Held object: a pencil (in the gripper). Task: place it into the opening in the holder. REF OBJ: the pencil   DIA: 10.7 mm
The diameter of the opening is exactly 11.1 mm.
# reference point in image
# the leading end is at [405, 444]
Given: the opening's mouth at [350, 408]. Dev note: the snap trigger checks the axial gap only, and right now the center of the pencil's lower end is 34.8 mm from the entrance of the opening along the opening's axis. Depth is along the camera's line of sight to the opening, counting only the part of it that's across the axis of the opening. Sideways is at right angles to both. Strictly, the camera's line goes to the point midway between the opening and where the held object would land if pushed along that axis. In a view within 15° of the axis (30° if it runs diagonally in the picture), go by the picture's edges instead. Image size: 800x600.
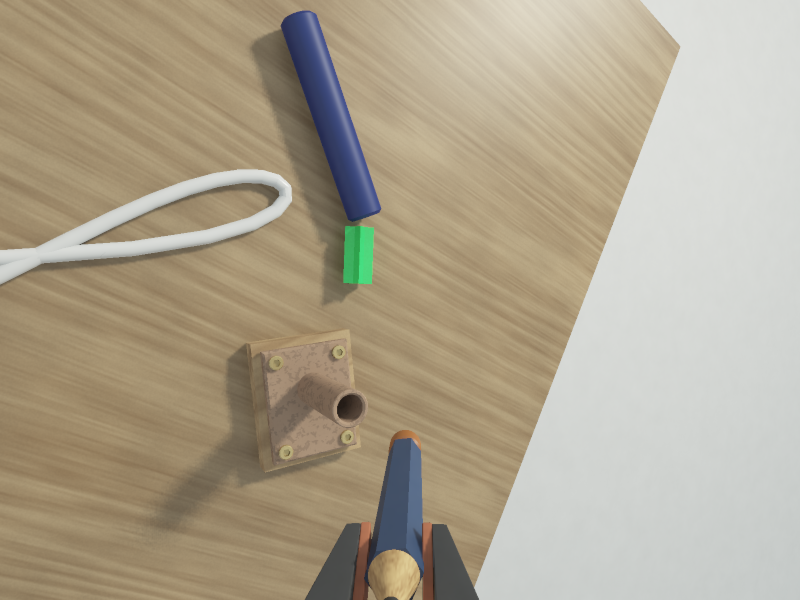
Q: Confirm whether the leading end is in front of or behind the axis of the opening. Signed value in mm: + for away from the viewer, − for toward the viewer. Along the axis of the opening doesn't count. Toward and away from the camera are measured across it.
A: 8.3

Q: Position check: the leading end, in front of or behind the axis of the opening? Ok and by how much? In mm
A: 8.3 mm behind

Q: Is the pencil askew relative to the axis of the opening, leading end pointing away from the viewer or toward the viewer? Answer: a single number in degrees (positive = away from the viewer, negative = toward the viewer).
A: 26.8

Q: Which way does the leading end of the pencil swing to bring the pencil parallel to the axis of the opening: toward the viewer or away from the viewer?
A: toward
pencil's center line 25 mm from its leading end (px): [403, 465]
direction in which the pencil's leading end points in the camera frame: [0.02, 0.01, 1.00]
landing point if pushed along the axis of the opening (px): [364, 421]
